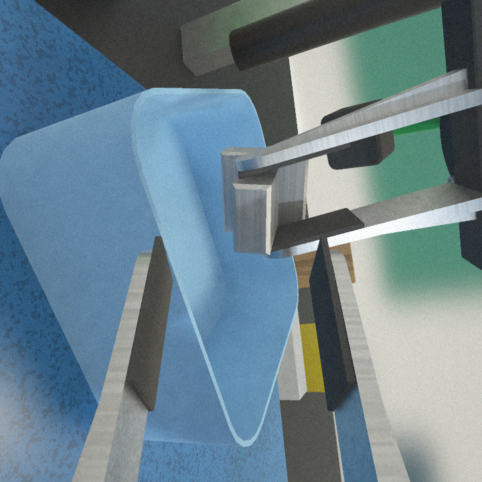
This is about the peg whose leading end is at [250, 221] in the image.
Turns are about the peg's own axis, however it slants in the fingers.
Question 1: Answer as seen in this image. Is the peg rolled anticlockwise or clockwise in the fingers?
clockwise
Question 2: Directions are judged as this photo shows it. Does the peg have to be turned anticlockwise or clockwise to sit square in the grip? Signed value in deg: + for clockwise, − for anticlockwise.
-15.7
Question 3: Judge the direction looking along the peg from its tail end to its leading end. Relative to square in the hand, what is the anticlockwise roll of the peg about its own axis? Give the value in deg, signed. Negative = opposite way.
15.7
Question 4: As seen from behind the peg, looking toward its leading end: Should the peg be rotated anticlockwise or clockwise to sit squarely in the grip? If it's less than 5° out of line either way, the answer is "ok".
clockwise
